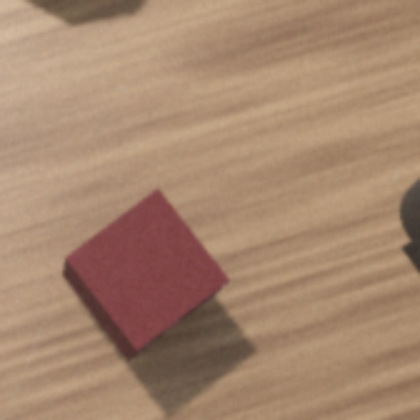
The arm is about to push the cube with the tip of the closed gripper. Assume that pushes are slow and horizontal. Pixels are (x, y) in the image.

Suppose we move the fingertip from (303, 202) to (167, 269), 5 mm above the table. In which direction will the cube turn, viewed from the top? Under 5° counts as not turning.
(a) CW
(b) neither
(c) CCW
b
